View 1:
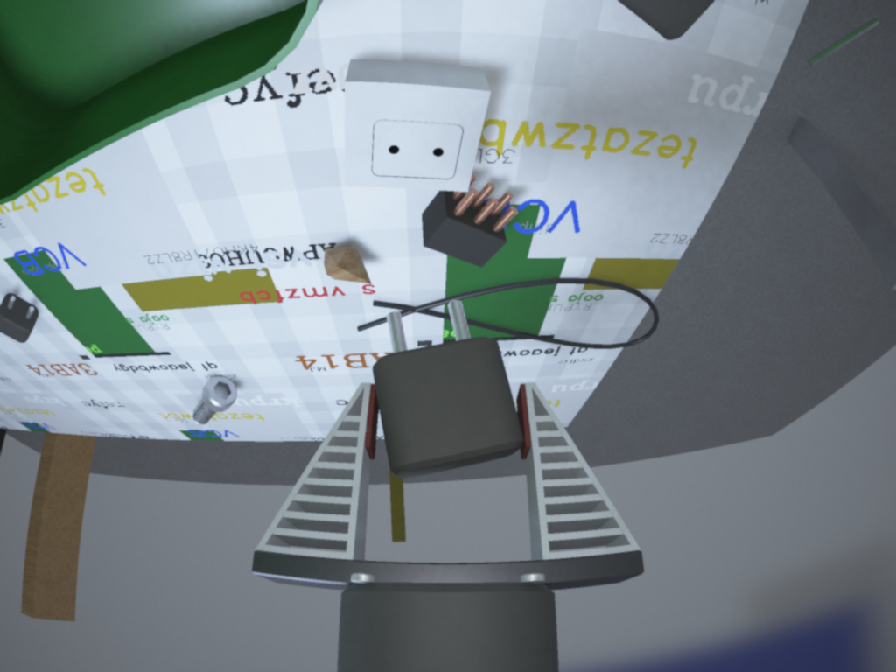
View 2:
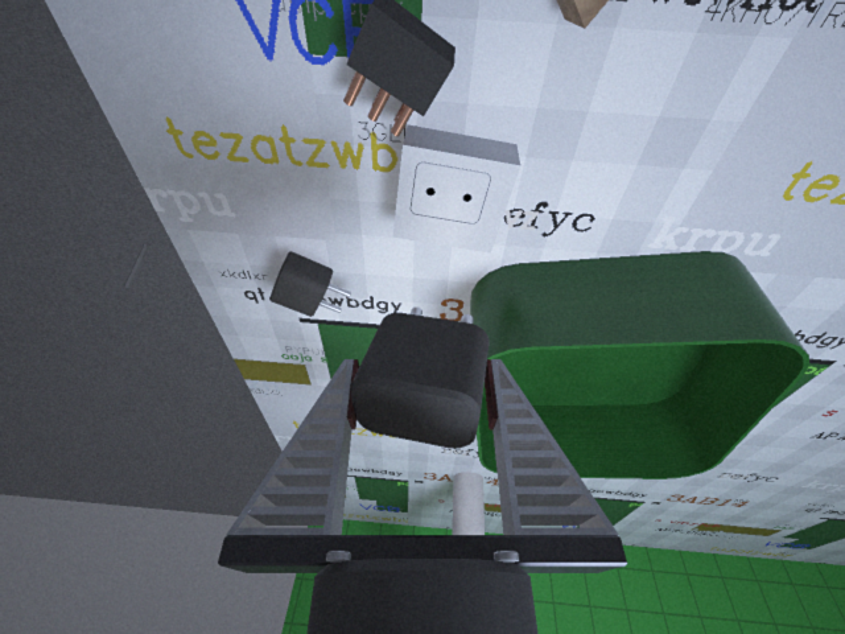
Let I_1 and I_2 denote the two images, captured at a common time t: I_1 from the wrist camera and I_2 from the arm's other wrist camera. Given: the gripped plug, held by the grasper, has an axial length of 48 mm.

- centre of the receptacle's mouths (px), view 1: x=416, y=150
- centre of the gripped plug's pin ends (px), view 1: x=424, y=308
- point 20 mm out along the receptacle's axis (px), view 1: x=417, y=178
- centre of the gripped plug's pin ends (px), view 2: x=442, y=314
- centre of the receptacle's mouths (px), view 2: x=449, y=194
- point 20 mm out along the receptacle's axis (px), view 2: x=447, y=217
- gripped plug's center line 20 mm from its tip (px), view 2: x=431, y=350
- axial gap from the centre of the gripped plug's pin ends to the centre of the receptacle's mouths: 8.32 cm
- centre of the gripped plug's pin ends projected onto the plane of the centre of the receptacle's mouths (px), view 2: x=449, y=194
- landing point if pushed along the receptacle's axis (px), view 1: x=416, y=150
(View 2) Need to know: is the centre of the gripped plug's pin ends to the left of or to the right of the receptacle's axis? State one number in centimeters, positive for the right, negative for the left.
0.00
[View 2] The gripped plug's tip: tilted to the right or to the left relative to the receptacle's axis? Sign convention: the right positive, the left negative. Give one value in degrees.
+7.9
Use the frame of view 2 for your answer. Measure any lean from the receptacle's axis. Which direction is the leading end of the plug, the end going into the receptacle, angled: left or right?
right
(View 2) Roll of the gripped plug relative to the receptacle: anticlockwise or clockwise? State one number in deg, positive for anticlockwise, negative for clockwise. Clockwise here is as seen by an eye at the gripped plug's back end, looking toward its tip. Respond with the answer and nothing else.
+8.0
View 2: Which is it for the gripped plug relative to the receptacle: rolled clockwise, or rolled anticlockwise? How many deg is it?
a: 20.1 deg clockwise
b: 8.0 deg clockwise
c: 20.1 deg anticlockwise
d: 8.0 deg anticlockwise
d
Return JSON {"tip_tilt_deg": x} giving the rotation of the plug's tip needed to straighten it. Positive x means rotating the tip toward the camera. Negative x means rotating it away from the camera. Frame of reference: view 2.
{"tip_tilt_deg": 9.7}
